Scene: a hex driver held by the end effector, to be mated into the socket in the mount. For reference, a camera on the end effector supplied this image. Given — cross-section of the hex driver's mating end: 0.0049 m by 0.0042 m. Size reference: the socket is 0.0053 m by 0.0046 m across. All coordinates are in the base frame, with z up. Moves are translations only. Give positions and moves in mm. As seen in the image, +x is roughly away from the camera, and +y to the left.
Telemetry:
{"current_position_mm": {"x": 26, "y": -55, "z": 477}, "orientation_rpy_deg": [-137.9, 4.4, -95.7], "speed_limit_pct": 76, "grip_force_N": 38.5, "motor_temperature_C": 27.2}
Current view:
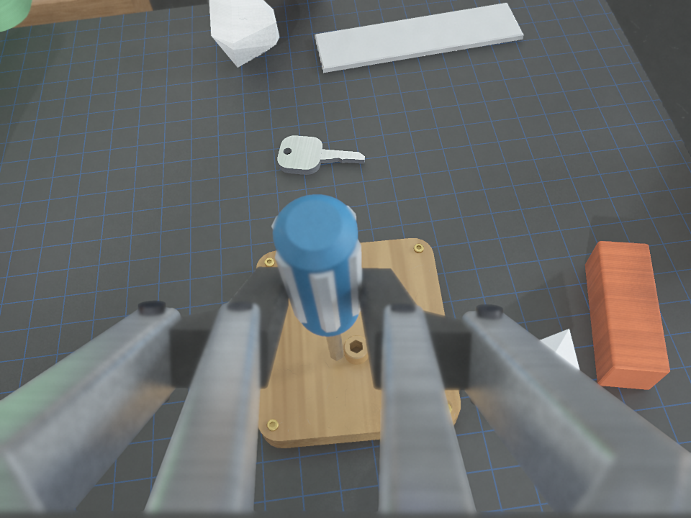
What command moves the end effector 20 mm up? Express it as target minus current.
{"x": 0, "y": 0, "z": 20}
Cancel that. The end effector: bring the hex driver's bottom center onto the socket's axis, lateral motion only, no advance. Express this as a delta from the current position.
{"x": 2, "y": -7, "z": 0}
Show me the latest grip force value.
38.5 N
